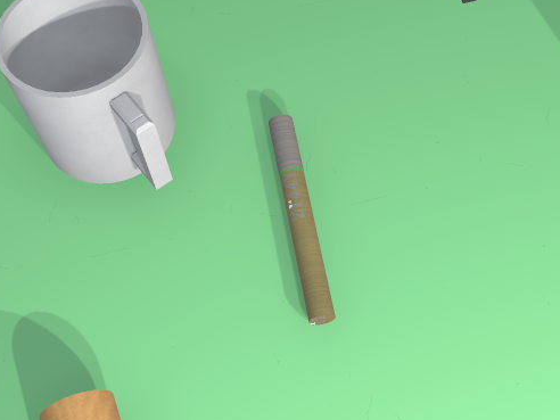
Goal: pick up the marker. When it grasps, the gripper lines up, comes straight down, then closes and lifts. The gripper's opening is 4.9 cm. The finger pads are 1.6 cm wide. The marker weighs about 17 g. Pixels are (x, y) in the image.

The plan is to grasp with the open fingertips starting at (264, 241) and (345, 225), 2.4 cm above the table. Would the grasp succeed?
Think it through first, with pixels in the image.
Way in: clear.
Between the pads: nothing. They close 0.8 cm short of it.
Answer: No
